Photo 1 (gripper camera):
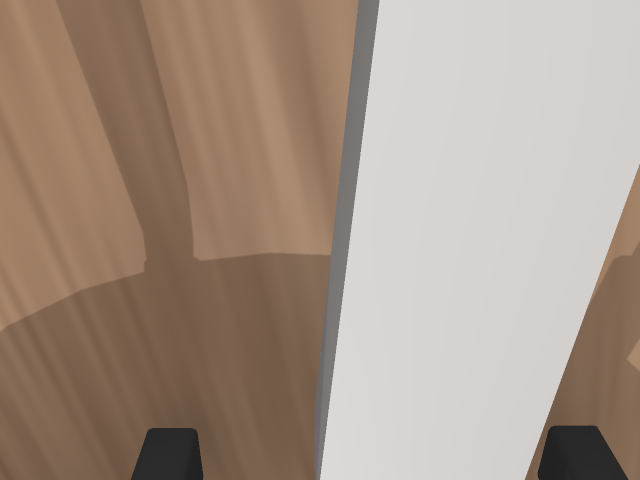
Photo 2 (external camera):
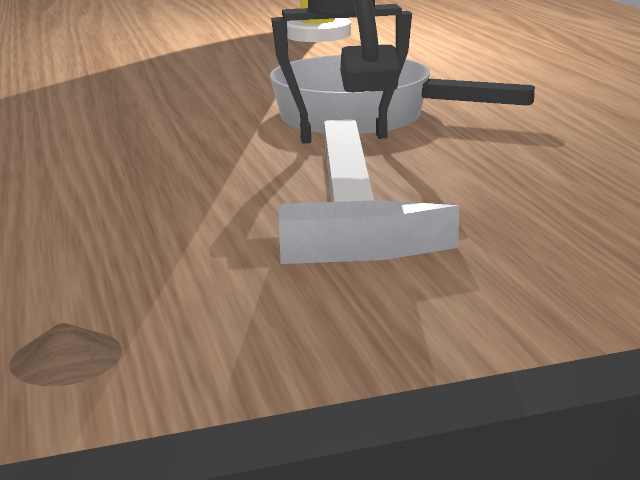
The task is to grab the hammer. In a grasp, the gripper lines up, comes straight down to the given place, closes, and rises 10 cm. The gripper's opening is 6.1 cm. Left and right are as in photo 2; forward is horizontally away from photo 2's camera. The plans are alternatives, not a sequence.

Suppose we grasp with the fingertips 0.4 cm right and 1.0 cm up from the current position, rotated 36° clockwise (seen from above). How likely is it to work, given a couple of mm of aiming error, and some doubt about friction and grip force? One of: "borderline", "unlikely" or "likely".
unlikely

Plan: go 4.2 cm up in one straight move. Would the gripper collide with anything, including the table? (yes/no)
no

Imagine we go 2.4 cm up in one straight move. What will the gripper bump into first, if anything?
Nothing

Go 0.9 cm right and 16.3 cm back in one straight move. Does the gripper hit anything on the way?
No
